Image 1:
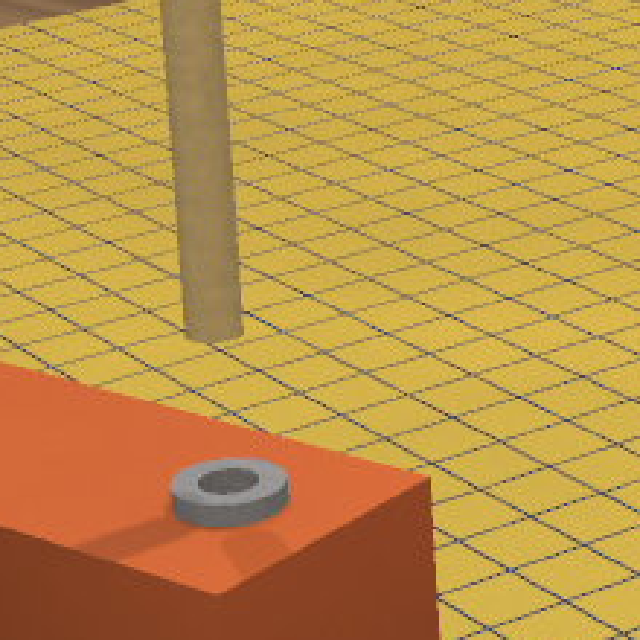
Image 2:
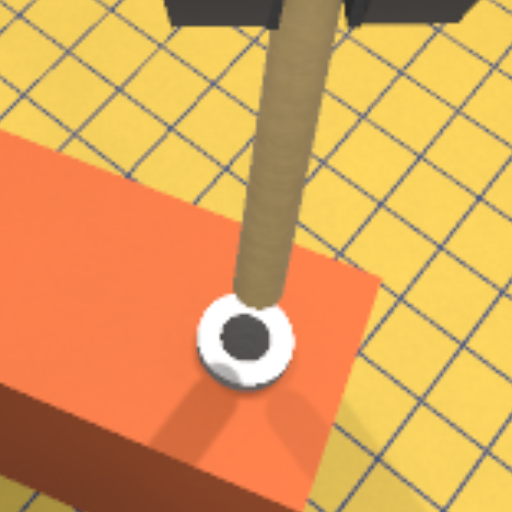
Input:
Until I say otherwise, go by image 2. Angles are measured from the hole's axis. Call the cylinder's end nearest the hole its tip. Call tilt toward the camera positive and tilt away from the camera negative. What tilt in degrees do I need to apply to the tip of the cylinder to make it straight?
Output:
-4°
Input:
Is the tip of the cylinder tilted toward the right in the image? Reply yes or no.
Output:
yes
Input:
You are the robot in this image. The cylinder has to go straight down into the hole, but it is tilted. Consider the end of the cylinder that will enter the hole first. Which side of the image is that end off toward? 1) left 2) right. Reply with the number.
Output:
2
